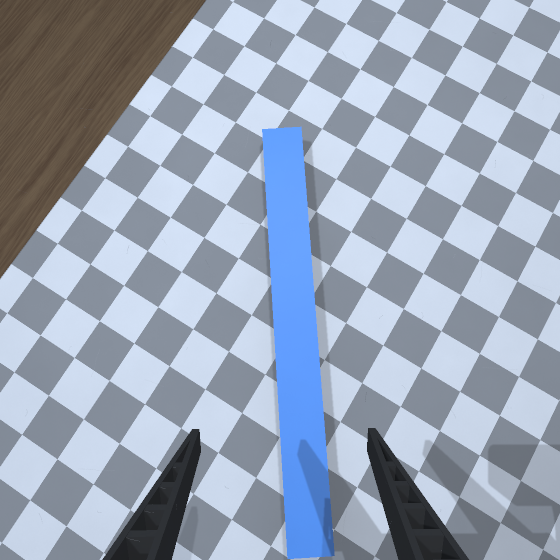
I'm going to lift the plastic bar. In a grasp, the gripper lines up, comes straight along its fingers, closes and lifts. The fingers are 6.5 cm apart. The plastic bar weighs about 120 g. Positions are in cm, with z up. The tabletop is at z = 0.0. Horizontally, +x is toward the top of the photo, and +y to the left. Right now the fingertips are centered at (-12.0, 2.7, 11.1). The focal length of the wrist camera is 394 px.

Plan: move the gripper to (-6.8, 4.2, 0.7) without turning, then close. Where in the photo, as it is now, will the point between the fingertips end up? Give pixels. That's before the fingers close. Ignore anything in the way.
(261, 323)

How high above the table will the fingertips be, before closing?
0.7 cm

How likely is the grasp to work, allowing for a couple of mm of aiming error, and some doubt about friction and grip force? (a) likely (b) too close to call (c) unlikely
c
